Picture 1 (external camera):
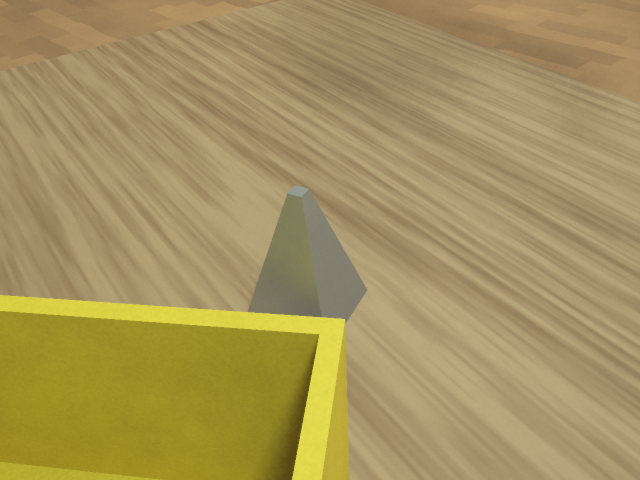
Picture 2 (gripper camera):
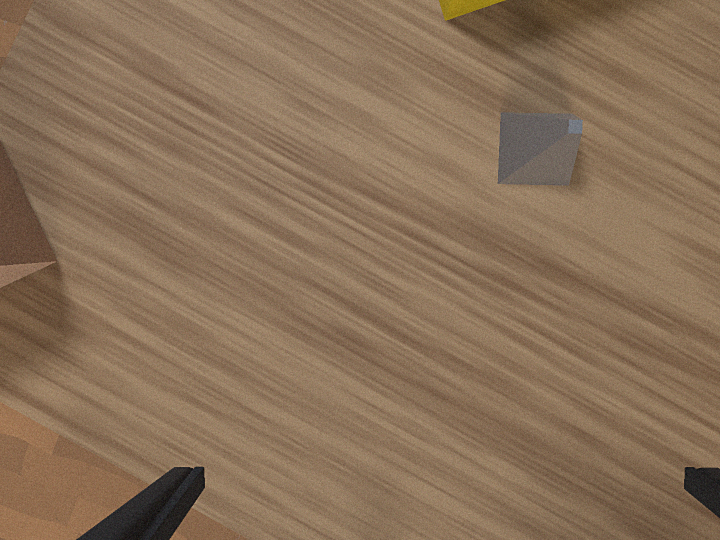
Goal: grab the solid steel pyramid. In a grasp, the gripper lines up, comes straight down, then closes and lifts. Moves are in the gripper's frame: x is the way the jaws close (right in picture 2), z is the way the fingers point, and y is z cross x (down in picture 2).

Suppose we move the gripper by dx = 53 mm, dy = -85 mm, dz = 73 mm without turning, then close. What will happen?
It's held firmly, and lifts cleanly.

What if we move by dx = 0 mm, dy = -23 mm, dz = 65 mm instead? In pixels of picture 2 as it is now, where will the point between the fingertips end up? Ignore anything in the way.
[415, 315]

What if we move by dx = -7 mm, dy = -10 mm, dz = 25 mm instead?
[397, 392]
